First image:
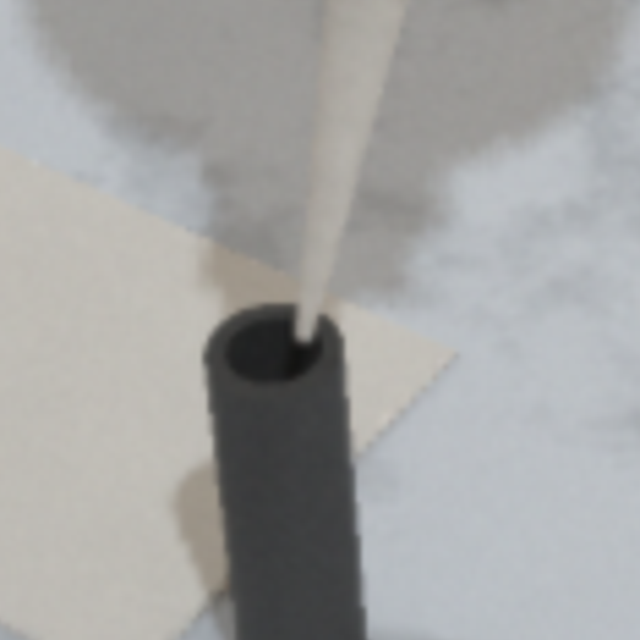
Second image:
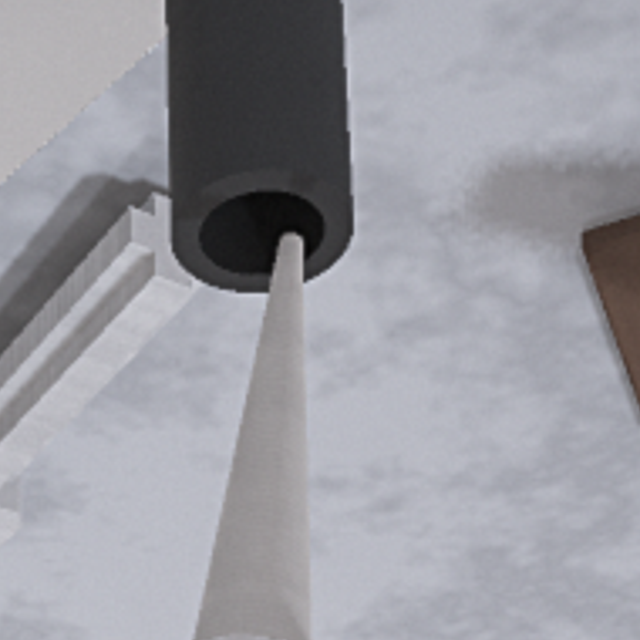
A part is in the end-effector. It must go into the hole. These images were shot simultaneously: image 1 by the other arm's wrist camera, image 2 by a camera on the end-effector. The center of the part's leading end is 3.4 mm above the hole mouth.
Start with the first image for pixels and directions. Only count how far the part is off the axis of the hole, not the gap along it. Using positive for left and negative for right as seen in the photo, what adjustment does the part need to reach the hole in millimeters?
+3.1 mm
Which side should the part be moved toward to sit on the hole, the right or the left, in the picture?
left
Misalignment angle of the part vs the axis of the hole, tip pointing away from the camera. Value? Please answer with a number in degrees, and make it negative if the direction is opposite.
-6.8
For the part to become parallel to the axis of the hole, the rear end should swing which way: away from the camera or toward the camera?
toward
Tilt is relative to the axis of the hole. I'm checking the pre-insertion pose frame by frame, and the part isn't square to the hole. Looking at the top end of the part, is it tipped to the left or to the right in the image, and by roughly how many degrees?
To the right, about 13.0°
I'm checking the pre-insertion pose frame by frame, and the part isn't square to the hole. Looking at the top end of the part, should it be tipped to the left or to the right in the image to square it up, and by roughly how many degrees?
To the left, about 13.0°
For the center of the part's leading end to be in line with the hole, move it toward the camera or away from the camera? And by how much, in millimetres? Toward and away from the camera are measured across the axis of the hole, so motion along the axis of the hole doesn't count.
away, 1.9 mm
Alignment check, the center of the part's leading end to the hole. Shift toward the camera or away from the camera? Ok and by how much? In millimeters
away, 1.9 mm
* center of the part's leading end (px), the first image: x=303, y=334
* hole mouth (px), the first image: x=273, y=350
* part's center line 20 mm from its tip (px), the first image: x=335, y=162
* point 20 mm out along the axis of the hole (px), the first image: x=258, y=195
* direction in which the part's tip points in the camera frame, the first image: [-0.20, 0.87, 0.45]
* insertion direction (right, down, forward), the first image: [0.01, 0.81, 0.58]
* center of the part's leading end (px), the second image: x=291, y=243
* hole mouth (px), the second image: x=261, y=234
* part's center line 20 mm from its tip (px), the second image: x=273, y=431
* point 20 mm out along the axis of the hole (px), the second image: x=270, y=458
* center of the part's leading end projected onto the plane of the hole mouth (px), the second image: x=289, y=205
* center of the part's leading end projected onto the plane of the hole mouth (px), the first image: x=306, y=359
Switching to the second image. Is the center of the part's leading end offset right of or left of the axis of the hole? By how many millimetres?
right, 2.2 mm
